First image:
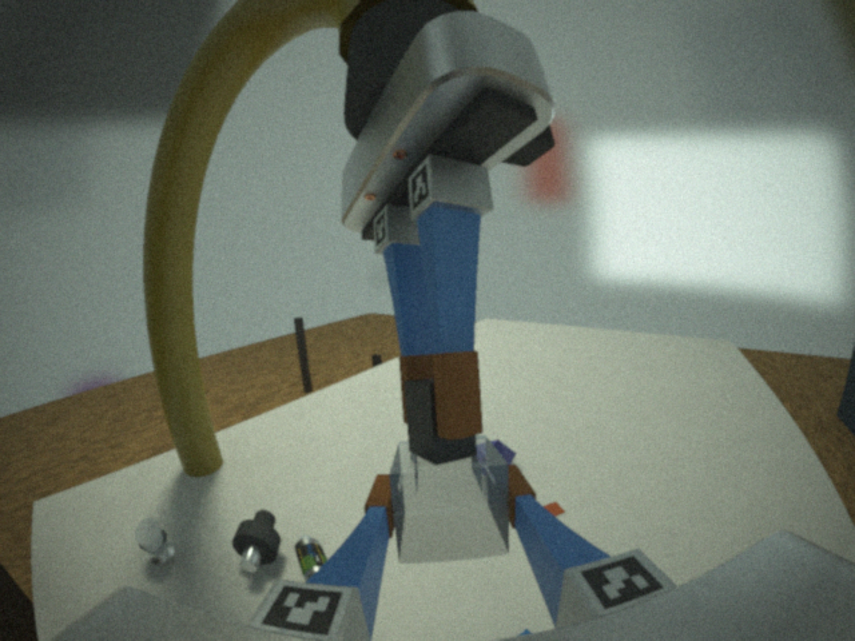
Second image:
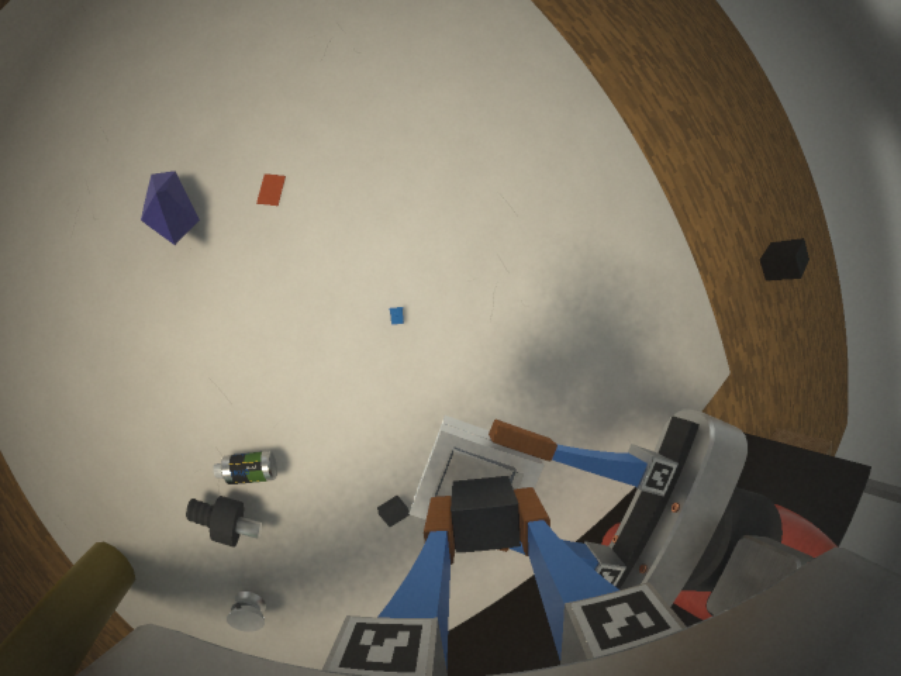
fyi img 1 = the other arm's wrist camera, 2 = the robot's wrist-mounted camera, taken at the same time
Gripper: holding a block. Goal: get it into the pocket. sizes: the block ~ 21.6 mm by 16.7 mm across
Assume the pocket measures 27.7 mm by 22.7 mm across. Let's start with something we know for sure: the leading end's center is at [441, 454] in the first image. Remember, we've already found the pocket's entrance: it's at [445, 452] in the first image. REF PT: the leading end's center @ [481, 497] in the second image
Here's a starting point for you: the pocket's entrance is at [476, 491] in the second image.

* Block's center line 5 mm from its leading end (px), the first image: [440, 441]
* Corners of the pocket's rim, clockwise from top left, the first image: [415, 444], [470, 440], [480, 460], [414, 465]
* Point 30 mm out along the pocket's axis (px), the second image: [479, 525]
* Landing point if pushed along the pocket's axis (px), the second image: [481, 497]
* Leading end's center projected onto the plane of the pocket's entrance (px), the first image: [441, 454]
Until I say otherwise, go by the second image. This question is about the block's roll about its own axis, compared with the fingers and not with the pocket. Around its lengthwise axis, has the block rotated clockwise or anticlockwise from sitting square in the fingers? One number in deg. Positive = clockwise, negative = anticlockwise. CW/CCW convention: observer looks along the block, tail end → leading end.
0.0
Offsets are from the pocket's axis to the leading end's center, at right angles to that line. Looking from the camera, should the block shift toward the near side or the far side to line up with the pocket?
Near side
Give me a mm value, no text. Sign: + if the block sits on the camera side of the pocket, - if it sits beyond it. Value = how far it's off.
-2.7
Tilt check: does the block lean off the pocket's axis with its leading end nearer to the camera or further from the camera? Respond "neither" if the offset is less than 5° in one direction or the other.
neither
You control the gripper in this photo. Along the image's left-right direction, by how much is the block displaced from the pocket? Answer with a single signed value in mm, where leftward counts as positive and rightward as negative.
-2.0 mm
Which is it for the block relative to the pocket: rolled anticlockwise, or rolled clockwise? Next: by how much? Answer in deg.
25.6° anticlockwise
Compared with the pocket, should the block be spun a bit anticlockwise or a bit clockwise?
clockwise
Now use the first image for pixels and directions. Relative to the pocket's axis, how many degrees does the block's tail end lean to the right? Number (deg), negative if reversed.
0.0
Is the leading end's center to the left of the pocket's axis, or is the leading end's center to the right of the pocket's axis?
Left
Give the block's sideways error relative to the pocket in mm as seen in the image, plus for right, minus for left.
-1.4 mm
